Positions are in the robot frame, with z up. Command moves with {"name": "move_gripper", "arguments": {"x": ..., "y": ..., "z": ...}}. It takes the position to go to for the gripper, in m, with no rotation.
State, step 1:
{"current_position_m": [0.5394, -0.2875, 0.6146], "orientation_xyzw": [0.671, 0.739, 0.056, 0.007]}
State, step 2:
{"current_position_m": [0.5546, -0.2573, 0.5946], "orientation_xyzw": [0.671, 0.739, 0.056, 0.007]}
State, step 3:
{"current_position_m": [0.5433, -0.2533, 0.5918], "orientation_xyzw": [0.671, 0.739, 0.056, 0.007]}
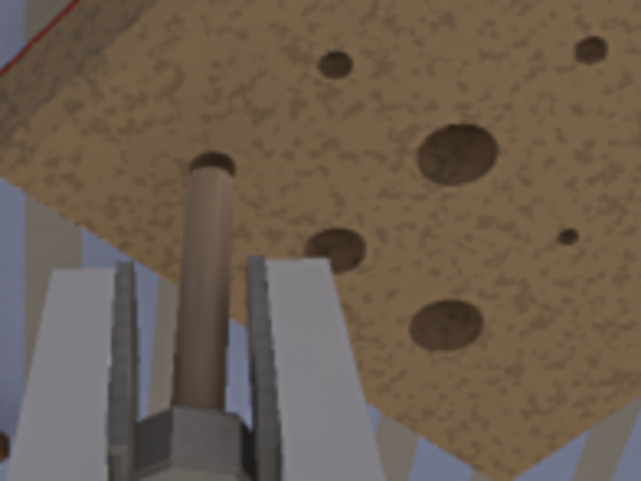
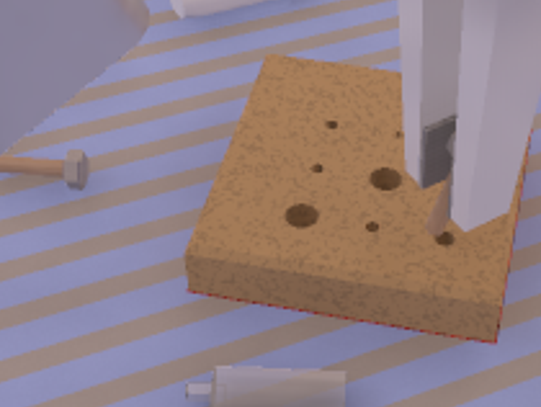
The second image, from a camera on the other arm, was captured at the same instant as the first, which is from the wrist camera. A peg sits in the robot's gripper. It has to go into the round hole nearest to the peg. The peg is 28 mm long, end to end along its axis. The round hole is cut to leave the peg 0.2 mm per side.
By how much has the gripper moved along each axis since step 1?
[0.0039, 0.0342, -0.0228]

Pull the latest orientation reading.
[0.671, 0.739, 0.056, 0.007]

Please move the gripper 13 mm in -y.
{"name": "move_gripper", "arguments": {"x": 0.5433, "y": -0.2663, "z": 0.5918}}
